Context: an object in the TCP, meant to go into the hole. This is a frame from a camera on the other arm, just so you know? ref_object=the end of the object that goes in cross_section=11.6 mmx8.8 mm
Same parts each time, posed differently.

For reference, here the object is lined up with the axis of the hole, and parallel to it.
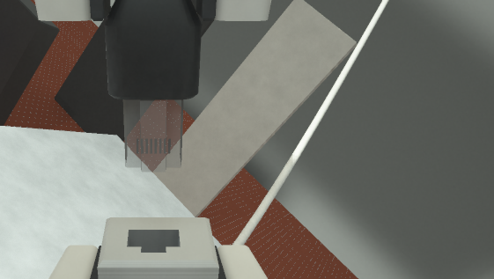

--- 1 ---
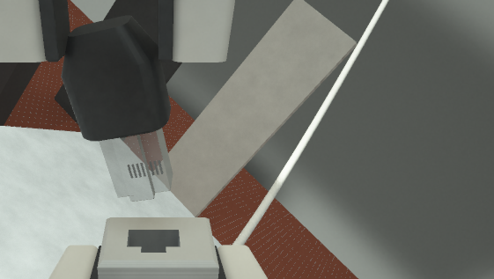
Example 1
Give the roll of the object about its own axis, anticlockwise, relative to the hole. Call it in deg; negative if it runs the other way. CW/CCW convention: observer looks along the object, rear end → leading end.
-7
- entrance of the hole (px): (153, 237)
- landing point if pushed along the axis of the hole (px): (146, 242)

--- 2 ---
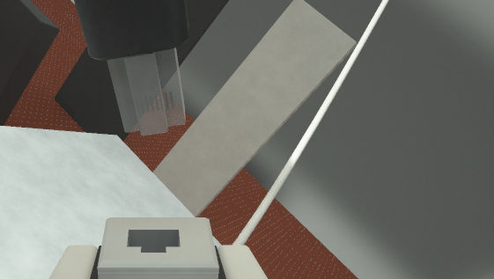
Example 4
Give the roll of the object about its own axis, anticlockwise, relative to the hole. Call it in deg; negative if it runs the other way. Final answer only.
-3
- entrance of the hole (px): (153, 237)
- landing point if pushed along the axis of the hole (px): (155, 246)

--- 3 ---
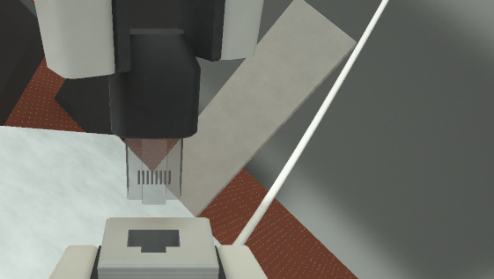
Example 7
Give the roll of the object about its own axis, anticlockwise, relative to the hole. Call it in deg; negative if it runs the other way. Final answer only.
0
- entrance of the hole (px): (153, 237)
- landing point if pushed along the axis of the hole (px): (154, 238)

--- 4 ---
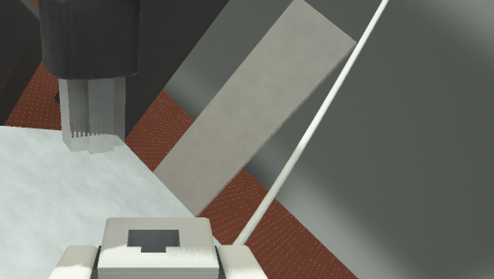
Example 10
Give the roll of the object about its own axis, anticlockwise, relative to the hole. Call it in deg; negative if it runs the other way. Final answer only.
26
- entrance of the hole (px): (153, 237)
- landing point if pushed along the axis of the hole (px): (100, 235)

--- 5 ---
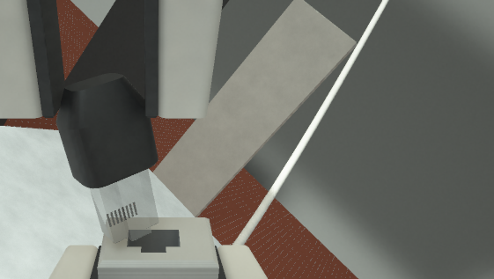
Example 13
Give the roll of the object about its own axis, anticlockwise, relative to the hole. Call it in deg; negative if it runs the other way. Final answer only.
31
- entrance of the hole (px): (153, 237)
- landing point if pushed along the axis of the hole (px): (131, 242)

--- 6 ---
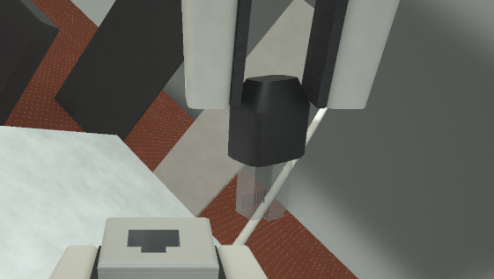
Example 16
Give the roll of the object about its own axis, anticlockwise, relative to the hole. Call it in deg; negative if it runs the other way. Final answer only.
28
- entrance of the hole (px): (153, 237)
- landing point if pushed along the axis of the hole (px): (261, 213)

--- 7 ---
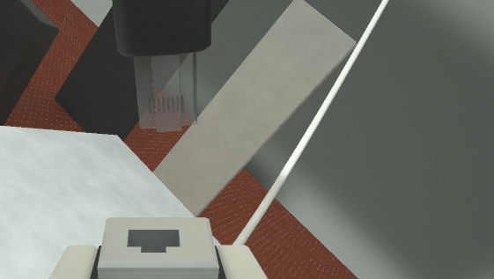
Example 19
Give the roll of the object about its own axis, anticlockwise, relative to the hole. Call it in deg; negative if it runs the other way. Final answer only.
2
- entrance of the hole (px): (153, 237)
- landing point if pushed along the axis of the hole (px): (165, 233)
